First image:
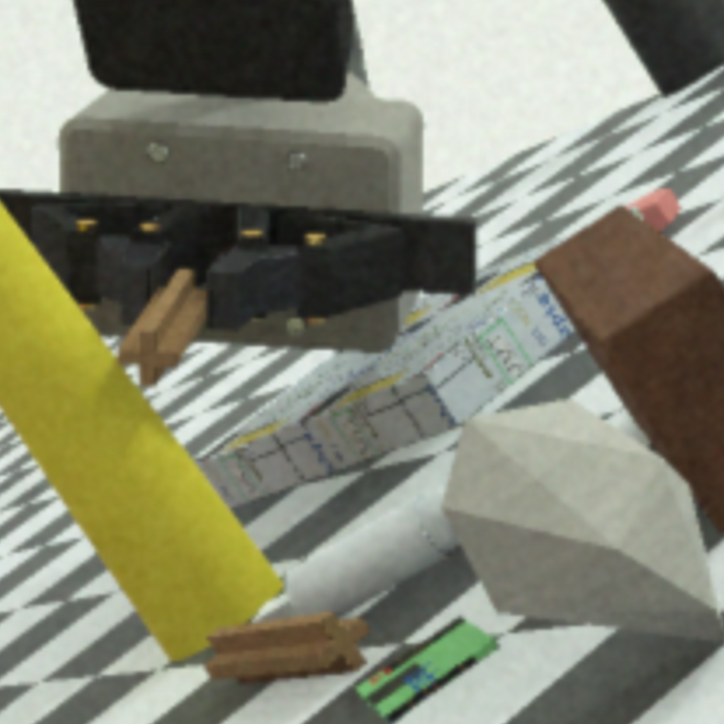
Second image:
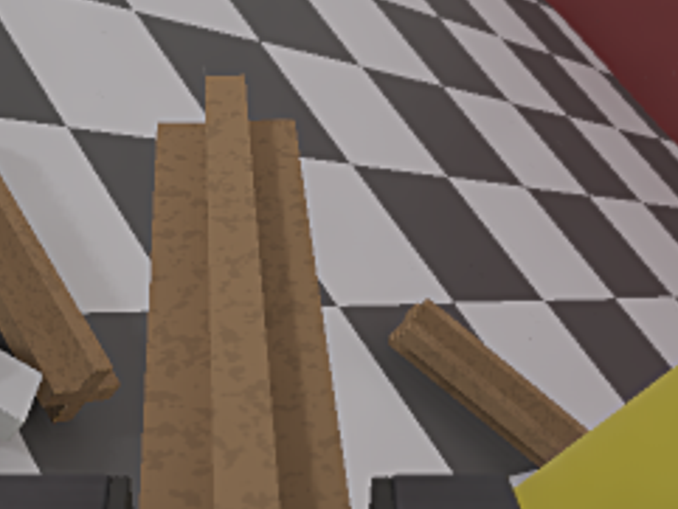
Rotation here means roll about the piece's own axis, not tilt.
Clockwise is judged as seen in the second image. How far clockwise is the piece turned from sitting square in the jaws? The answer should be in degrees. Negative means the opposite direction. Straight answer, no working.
0
